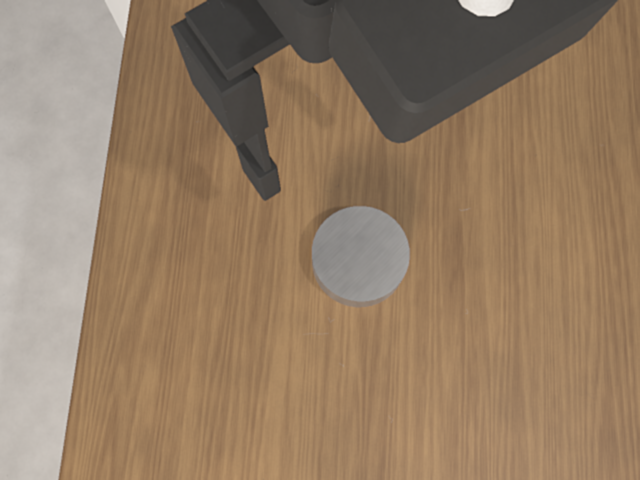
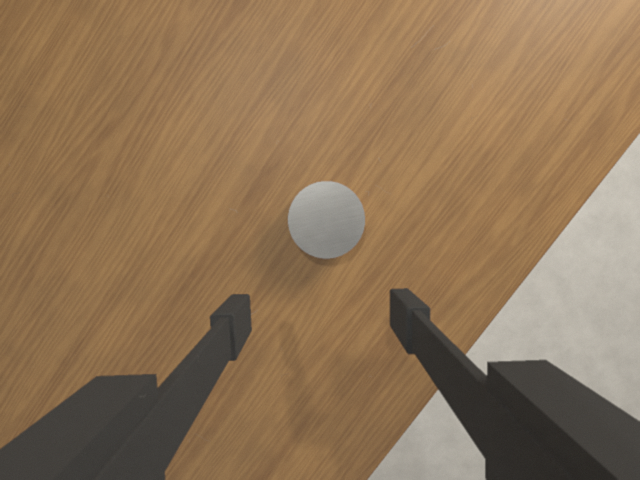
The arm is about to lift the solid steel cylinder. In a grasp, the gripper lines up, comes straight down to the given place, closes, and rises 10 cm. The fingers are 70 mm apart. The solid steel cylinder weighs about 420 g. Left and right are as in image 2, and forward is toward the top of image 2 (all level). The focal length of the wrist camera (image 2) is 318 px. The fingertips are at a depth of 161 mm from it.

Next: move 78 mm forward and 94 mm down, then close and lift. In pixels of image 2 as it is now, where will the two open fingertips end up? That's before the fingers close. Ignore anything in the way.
(274, 175) and (364, 172)

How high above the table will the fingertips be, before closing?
6 mm

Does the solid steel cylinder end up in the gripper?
No.

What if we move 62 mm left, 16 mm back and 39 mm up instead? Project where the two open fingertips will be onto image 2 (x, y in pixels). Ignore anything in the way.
(72, 386) and (253, 379)

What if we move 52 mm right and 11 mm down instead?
(352, 306) and (480, 301)

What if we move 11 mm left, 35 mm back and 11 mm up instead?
(224, 390) and (369, 384)

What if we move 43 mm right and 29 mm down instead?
(332, 297) and (449, 292)
